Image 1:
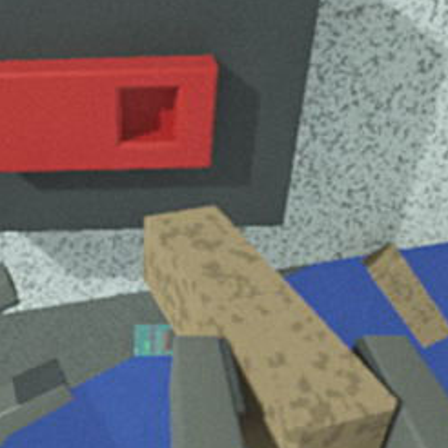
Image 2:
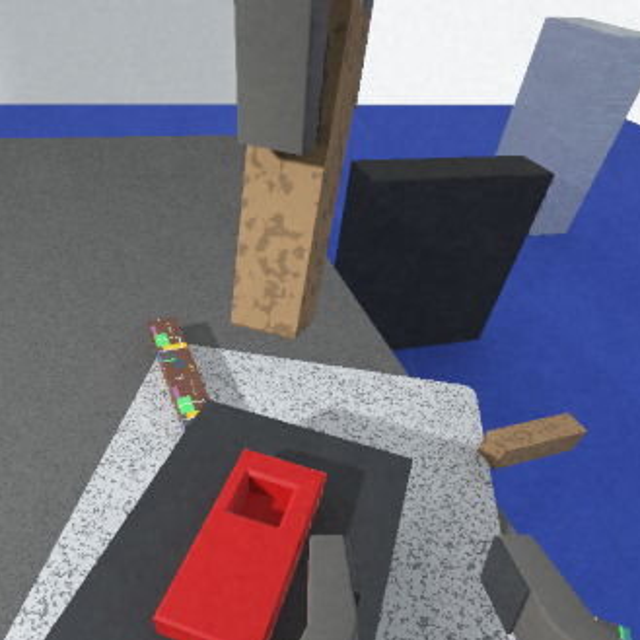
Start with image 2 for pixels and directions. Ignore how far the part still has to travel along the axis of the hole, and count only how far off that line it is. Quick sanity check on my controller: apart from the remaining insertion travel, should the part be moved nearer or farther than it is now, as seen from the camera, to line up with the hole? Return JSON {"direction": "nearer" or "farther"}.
{"direction": "nearer"}
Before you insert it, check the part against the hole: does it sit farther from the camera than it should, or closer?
Farther
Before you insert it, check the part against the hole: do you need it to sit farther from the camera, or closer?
Closer
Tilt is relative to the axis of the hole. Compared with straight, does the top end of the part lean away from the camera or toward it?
away
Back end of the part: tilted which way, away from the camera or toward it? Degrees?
Away from the camera, 16.2°
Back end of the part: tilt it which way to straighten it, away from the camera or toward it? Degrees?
Toward the camera, 16.2°
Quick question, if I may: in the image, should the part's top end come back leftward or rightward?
It should come back 4.5° leftward.
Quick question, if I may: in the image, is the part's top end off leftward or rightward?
It is off 4.5° rightward.
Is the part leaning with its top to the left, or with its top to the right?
Top to the right
